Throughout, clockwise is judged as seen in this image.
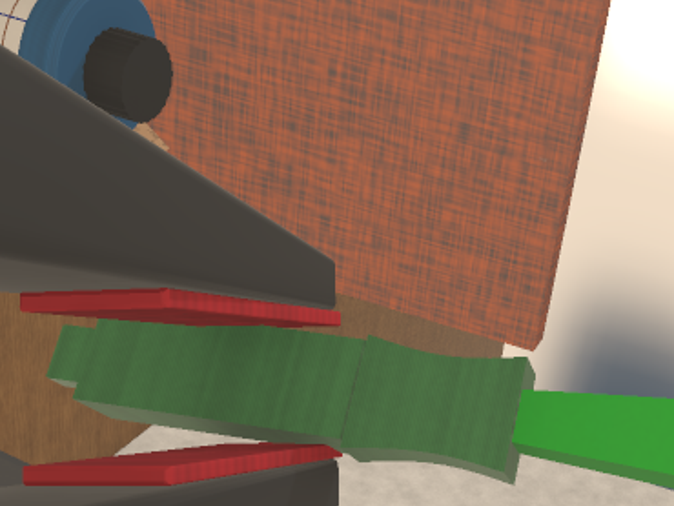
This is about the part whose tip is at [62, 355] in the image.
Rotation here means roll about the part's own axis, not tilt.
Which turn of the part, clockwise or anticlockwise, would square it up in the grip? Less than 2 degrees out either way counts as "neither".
Anticlockwise
